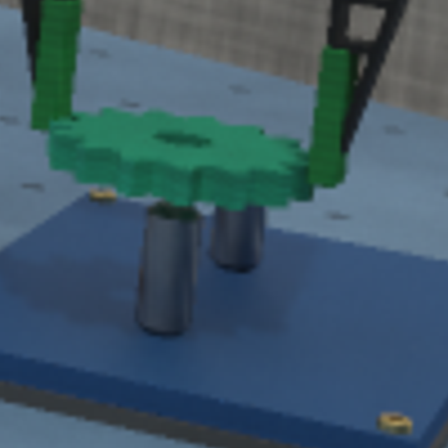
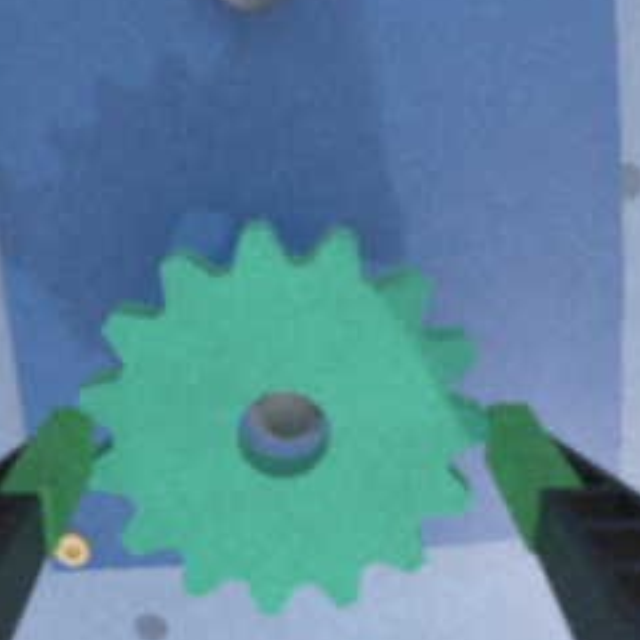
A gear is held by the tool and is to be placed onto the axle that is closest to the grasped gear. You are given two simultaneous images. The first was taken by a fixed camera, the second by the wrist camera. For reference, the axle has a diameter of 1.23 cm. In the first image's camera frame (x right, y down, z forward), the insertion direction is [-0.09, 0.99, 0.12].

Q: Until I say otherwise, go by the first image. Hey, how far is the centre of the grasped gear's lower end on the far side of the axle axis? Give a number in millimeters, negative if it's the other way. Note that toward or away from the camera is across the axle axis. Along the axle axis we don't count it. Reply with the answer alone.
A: 1.7
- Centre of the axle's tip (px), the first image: (176, 204)
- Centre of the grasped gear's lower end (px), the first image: (179, 174)
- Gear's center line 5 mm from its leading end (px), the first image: (181, 152)
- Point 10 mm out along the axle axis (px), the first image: (181, 159)
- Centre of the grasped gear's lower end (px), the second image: (283, 416)
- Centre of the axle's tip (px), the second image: (287, 413)
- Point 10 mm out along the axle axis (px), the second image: (287, 436)
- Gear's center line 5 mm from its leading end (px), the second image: (283, 428)
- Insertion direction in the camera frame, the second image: [-0.01, -0.29, 0.96]
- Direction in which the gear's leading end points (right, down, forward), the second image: [-0.01, -0.29, 0.96]
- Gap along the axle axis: 6.2 mm
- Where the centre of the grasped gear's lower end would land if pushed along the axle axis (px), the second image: (283, 403)
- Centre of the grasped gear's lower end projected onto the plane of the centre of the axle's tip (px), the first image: (176, 202)
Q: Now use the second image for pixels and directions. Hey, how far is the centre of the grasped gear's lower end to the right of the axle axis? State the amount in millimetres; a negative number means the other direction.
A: -0.6
